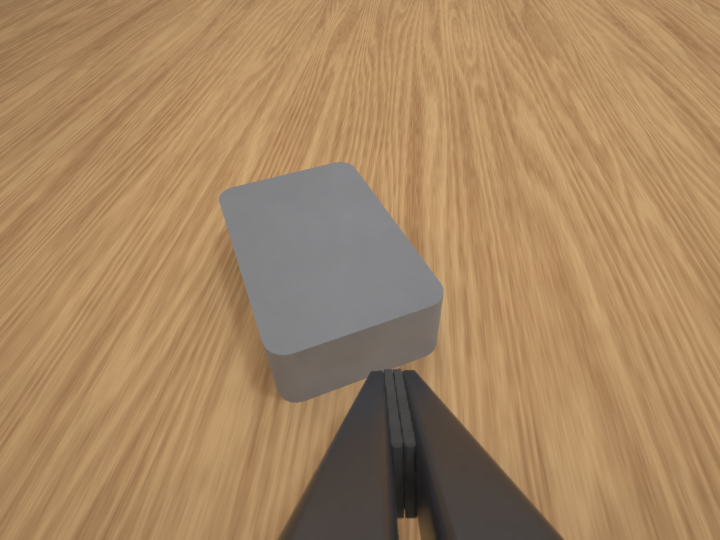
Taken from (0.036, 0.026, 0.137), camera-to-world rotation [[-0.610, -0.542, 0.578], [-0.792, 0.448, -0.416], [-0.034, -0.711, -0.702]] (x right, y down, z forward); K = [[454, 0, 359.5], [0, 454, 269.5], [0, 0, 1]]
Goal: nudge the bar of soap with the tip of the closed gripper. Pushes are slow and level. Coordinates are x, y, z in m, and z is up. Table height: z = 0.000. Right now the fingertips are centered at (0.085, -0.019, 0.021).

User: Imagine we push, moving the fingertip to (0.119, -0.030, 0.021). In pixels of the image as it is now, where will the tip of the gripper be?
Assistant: (354, 305)

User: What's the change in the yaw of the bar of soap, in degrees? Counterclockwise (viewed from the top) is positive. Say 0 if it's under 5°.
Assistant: 0

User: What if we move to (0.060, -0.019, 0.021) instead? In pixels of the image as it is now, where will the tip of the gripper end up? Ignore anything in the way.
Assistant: (458, 465)
